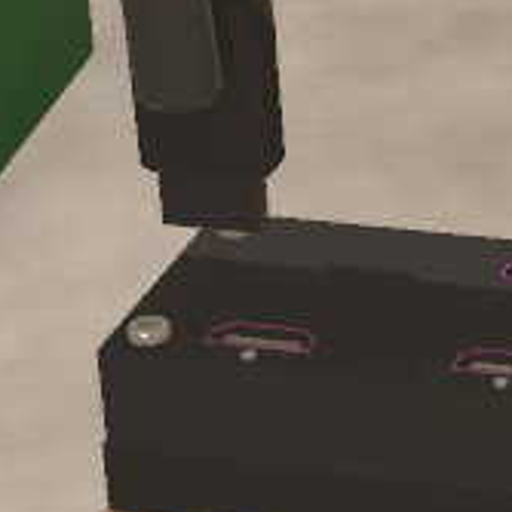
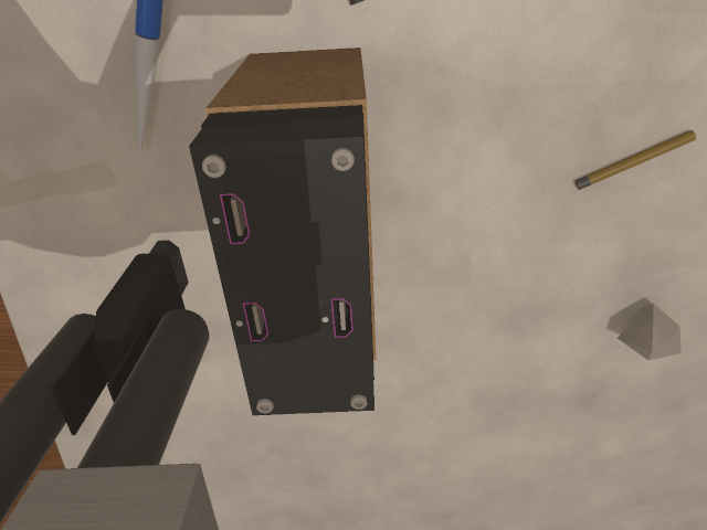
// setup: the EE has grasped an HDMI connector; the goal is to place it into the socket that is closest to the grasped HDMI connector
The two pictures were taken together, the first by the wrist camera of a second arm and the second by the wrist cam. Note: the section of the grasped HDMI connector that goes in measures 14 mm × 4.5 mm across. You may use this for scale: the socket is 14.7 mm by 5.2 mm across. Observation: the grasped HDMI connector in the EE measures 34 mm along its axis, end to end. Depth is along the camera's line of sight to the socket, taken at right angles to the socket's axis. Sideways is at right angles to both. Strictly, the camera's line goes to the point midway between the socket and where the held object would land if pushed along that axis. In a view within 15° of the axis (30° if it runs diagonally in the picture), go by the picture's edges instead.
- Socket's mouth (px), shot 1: [262, 336]
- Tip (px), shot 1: [218, 222]
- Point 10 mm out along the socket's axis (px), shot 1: [258, 275]
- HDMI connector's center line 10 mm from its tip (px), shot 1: [212, 156]
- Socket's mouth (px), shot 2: [236, 219]
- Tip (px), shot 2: [174, 265]
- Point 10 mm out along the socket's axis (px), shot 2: [229, 237]
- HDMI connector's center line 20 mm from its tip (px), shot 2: [144, 318]
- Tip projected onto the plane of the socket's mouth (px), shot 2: [199, 218]
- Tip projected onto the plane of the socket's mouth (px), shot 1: [230, 373]
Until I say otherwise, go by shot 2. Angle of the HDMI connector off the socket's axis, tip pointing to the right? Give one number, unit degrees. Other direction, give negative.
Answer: 1.7
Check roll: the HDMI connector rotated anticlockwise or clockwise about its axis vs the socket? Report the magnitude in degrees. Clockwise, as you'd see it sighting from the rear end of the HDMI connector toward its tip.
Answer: 0.0 degrees
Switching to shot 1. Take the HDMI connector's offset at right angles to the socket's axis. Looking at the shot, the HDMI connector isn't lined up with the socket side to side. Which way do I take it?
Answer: Right
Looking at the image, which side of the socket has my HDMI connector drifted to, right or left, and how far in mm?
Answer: Left, 5 mm
